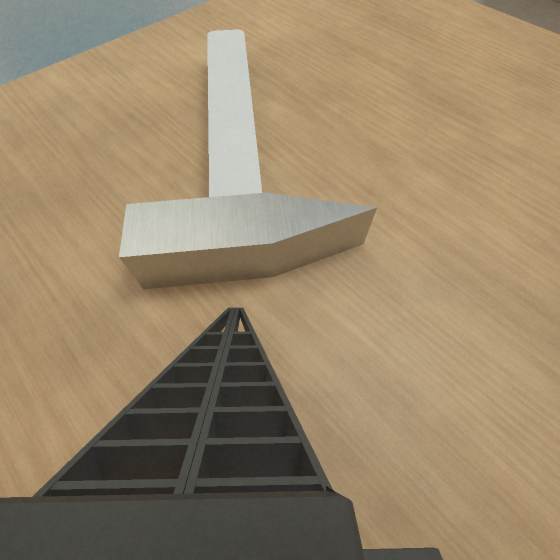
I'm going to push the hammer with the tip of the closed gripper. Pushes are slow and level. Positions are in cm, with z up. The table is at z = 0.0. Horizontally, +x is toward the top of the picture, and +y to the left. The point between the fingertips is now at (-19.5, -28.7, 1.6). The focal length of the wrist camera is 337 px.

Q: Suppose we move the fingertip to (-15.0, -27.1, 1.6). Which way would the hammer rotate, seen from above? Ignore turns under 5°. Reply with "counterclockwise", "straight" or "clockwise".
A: clockwise

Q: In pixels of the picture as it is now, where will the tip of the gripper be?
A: (210, 231)

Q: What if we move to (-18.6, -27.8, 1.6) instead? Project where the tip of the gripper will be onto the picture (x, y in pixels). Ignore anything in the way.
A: (217, 294)

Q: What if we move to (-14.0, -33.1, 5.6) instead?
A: (338, 151)

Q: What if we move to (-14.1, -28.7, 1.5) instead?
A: (242, 217)

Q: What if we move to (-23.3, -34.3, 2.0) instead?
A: (378, 399)
